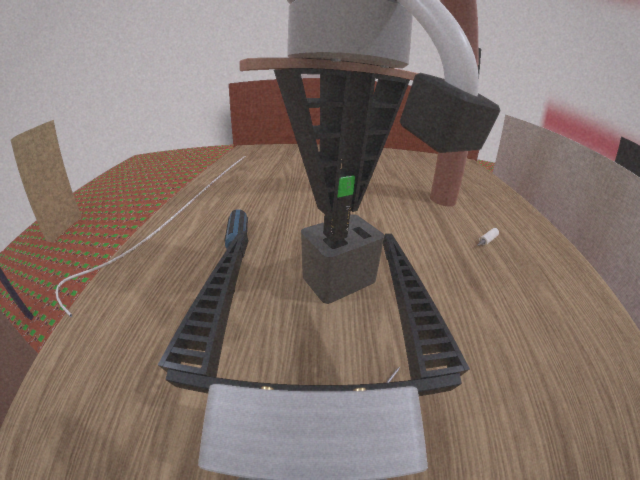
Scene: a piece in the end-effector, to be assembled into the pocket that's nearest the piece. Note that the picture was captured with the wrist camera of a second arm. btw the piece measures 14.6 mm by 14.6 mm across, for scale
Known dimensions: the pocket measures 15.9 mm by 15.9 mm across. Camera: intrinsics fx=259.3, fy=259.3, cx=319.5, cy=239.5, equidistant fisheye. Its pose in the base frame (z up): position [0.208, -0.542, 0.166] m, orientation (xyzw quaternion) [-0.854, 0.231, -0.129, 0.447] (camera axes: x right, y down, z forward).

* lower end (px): (335, 235)
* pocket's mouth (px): (335, 241)
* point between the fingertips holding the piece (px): (337, 209)
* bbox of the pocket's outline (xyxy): [321, 233, 349, 249]
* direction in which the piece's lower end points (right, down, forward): [-0.05, 0.81, 0.58]
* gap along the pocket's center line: 8.1 mm
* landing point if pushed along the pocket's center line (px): (334, 243)
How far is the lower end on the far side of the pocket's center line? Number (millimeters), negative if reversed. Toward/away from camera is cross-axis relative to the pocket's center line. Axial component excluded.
-3.1
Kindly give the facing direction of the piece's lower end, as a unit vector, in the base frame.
[-0.02, 0.04, -1.00]
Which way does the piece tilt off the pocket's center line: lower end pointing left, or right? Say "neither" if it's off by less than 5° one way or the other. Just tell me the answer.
neither
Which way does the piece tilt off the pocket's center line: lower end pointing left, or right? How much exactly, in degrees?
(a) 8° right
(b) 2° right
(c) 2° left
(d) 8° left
c
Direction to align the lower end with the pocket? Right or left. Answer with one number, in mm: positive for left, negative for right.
-0.5
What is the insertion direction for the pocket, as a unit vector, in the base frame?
[0.00, 0.00, -1.00]
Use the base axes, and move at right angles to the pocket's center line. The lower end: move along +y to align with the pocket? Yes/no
yes
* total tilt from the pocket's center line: 2°
